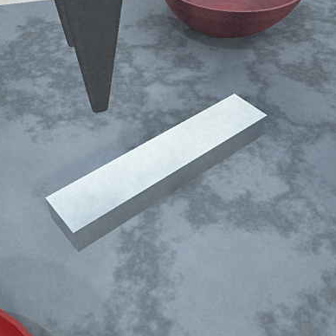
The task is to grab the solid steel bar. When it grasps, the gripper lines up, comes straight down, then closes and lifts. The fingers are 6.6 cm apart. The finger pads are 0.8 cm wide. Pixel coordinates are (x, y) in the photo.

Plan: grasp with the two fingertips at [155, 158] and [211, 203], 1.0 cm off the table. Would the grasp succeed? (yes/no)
no
